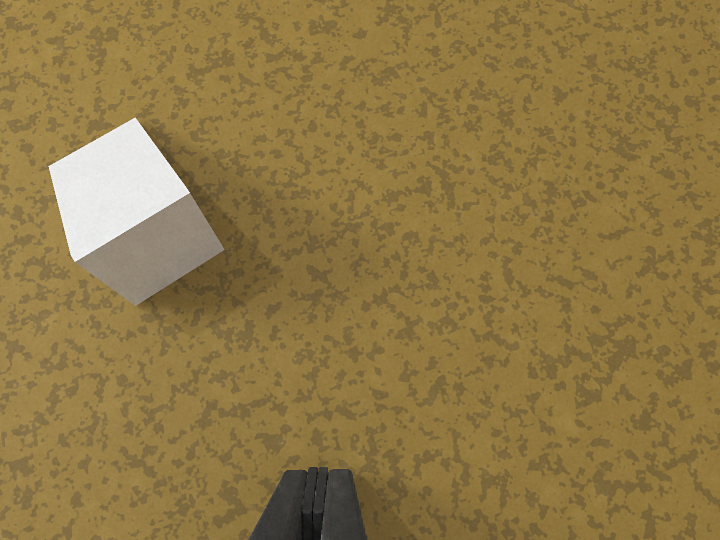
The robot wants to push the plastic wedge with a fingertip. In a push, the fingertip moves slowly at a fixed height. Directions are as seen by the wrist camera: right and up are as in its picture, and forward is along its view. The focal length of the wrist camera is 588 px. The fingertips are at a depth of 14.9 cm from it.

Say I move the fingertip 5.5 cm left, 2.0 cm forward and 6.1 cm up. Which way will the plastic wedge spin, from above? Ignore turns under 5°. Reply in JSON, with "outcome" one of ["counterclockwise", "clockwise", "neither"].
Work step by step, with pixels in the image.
The push goes from (318, 489) to (131, 252).
In the image, it goes mostly up.
The center of mass is at (133, 210). Projected to the push's height, it's at (144, 222).
The push's line passes left of the center of mass.
Pushing up, left of the center of mass, turns it clockwise.
Answer: {"outcome": "clockwise"}
